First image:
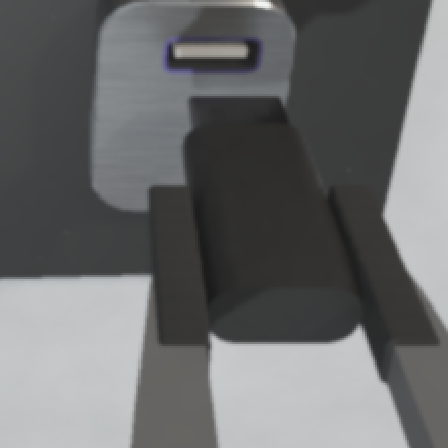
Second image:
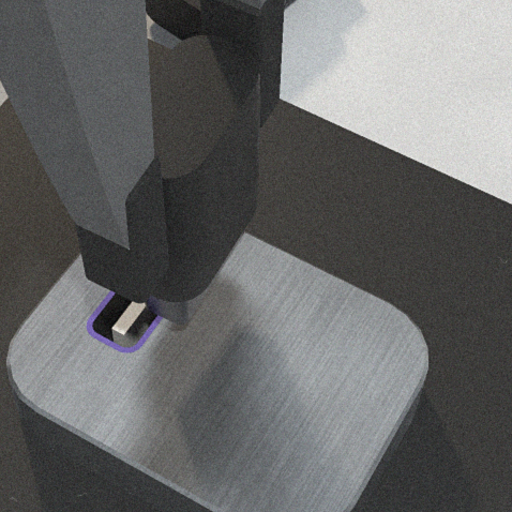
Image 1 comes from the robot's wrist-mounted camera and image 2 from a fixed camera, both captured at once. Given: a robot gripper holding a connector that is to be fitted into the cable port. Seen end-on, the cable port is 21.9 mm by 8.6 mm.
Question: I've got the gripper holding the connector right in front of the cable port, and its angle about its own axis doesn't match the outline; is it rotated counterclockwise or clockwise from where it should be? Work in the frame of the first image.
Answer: It's rotated 2° counterclockwise from where it should be.
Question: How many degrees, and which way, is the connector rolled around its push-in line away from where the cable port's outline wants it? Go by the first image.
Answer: 2° counterclockwise.
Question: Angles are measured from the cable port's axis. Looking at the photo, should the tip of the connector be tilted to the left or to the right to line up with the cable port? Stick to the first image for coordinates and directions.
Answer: To the left.
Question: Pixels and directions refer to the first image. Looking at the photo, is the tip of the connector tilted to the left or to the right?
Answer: To the right.
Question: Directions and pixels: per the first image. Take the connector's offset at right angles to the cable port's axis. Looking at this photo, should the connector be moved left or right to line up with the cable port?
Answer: It should be moved left.
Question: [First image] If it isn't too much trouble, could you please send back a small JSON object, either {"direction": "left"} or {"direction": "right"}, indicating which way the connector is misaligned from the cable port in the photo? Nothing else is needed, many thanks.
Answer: {"direction": "right"}
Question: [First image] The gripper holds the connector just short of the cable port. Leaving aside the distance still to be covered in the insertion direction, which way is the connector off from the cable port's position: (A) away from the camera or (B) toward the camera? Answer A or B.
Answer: A
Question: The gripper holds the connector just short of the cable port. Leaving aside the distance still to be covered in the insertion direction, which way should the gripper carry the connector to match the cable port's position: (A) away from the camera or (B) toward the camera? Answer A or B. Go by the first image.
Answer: B
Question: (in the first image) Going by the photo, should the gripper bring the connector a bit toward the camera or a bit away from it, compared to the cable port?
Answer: A bit toward the camera, 8.6 mm.
